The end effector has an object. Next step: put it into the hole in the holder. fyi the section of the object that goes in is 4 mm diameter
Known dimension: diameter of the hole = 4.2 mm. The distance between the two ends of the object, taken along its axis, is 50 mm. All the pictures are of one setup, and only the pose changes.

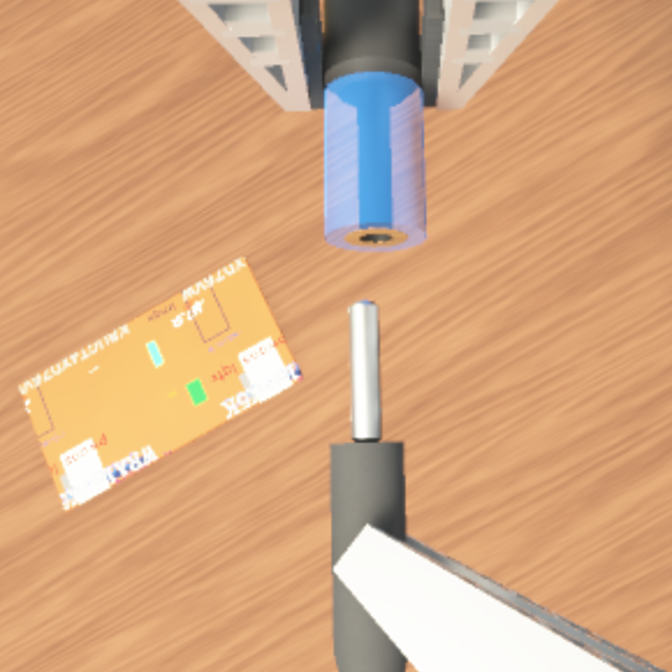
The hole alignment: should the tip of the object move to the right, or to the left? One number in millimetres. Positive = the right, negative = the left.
2
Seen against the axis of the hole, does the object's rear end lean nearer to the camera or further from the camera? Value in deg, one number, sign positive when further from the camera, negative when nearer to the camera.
3
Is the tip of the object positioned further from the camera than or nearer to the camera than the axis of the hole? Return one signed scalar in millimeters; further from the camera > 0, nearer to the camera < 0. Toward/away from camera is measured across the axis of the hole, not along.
6
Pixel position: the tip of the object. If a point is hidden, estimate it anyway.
(363, 302)

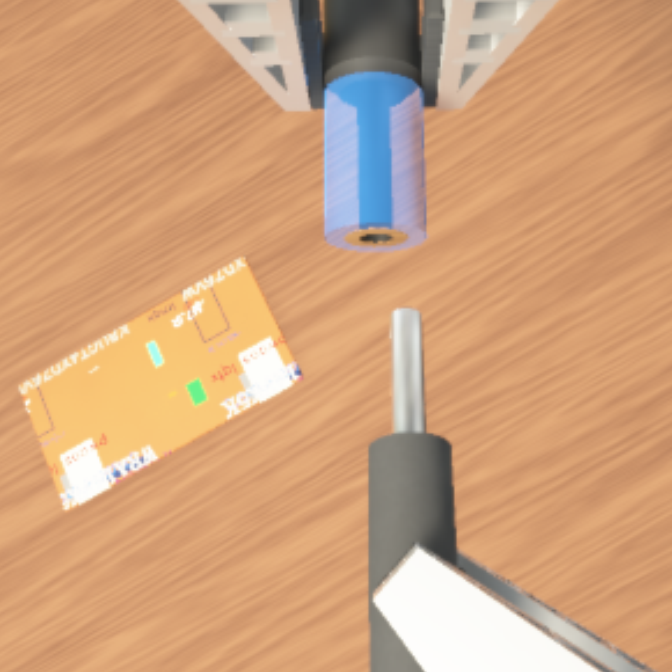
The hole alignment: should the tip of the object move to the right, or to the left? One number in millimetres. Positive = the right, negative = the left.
-3
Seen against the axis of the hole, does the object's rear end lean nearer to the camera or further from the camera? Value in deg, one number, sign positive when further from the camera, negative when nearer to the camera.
-20
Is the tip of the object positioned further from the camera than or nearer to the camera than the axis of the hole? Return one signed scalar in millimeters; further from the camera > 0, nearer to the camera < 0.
0
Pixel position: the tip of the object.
(405, 312)

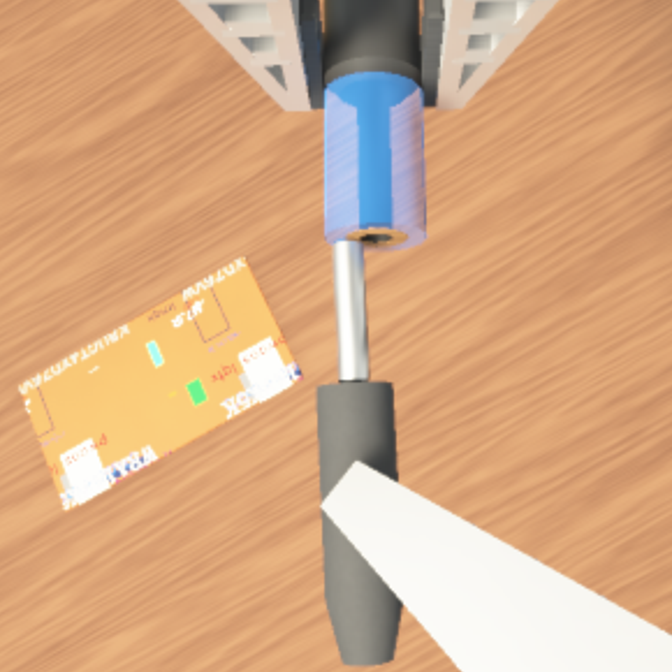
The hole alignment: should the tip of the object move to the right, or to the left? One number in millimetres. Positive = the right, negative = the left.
4
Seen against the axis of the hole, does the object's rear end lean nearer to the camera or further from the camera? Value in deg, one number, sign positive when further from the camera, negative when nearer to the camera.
3
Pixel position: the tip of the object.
(347, 240)

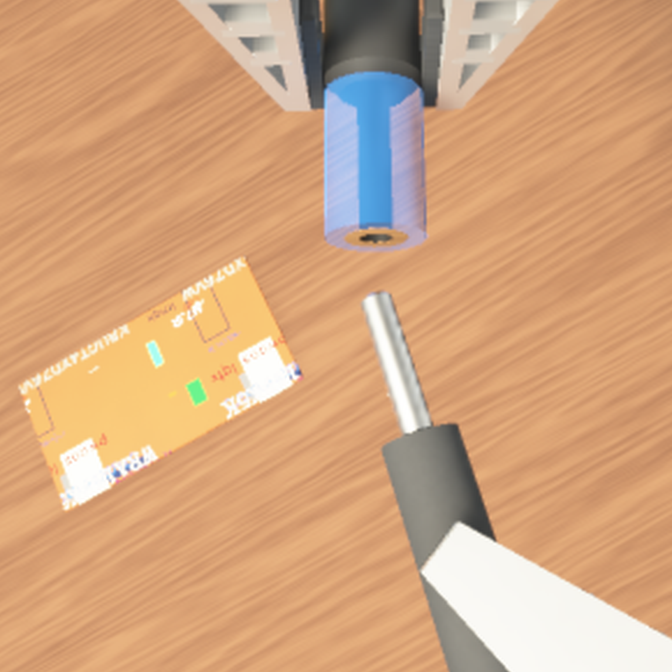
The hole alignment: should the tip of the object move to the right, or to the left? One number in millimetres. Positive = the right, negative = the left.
0
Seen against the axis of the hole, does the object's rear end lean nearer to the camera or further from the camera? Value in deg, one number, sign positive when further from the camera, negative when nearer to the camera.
-6
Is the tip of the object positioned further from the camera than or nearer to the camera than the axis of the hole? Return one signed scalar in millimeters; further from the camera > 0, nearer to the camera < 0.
-1
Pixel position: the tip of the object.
(374, 295)

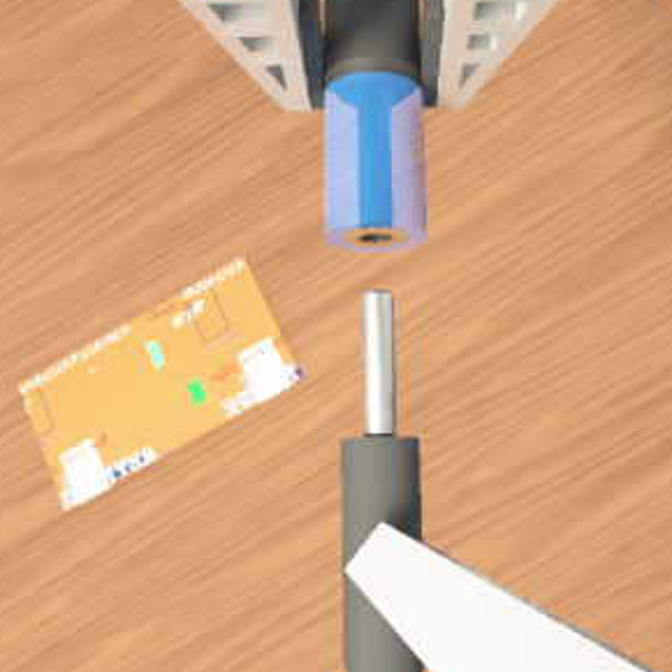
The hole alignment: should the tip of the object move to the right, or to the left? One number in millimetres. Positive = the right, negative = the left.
0
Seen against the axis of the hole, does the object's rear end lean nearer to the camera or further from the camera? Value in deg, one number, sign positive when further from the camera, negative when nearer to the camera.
0
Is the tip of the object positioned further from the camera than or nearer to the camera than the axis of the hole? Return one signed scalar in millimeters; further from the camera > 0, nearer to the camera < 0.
0
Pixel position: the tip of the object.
(377, 291)

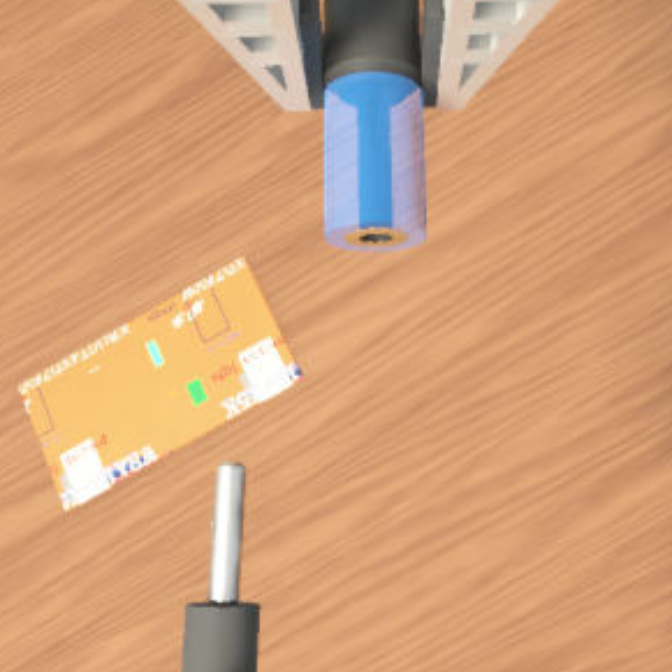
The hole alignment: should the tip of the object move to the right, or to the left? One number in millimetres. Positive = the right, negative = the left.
19
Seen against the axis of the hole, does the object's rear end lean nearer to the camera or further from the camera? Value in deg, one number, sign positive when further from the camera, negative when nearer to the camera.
-2
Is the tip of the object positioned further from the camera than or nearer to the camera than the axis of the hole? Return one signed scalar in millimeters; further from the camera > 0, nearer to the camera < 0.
15
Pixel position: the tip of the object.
(231, 462)

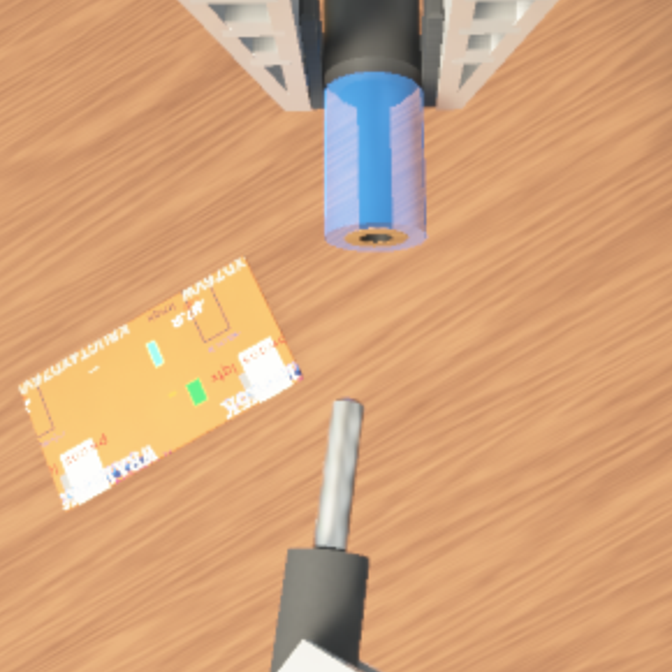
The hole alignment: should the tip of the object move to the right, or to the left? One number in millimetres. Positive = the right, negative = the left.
4
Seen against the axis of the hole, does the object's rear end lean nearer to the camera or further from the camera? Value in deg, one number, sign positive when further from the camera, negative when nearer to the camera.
-9
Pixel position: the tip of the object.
(348, 400)

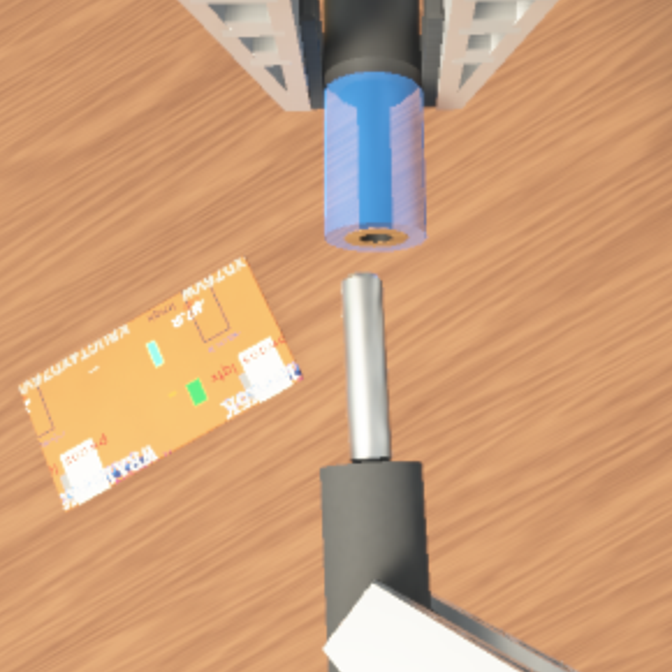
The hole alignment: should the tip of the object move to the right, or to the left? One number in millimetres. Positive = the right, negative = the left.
2
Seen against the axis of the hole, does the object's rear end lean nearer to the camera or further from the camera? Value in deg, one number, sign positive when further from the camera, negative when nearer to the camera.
-1
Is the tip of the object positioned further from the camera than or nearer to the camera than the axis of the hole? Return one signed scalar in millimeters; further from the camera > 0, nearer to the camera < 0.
-24
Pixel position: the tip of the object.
(361, 276)
